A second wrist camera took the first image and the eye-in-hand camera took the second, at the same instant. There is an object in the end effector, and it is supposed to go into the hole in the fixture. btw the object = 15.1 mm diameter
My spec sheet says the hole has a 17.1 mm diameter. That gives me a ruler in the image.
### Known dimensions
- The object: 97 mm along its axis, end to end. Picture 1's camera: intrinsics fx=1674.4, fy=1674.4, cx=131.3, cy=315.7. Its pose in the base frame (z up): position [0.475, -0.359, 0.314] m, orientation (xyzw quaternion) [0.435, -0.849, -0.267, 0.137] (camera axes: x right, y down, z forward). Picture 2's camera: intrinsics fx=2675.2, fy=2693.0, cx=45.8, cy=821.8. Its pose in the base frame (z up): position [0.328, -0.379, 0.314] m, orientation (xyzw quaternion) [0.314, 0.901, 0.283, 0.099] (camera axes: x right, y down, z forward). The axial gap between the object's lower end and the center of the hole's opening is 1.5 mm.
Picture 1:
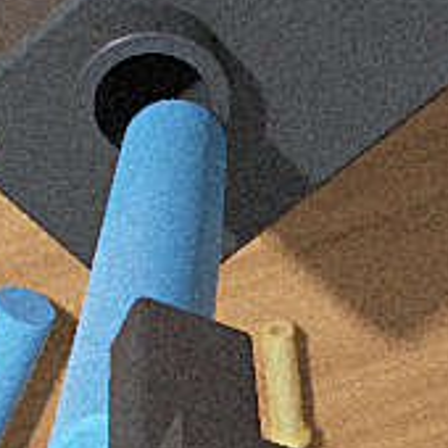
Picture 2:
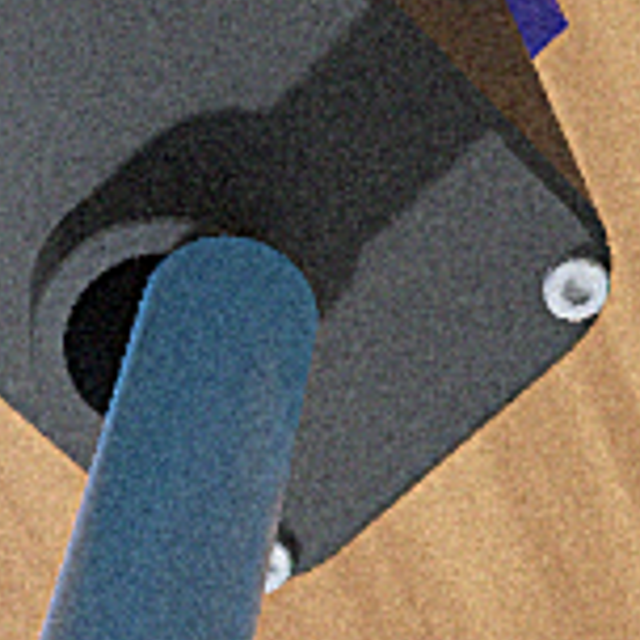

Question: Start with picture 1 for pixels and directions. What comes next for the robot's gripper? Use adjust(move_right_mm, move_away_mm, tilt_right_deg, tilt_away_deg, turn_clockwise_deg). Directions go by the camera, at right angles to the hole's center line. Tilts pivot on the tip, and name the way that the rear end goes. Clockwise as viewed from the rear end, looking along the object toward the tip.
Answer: adjust(-3.1, -6.1, 4, 11, 0)
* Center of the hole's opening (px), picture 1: [152, 106]
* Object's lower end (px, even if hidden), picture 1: [175, 148]
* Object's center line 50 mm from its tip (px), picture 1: [153, 285]
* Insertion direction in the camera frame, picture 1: [0.00, -0.57, 0.82]
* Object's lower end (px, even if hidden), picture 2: [230, 312]
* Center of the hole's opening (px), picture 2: [160, 344]
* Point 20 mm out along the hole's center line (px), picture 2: [169, 451]
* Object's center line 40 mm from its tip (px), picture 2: [164, 575]
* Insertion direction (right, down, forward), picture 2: [0.00, -0.57, 0.82]
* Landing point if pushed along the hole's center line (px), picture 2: [229, 305]
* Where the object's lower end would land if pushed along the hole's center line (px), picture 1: [175, 143]
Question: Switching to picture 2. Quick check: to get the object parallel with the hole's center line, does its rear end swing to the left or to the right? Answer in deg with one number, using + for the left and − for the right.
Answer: -11
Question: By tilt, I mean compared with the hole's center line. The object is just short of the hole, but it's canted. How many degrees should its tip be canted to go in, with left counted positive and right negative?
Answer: +11°
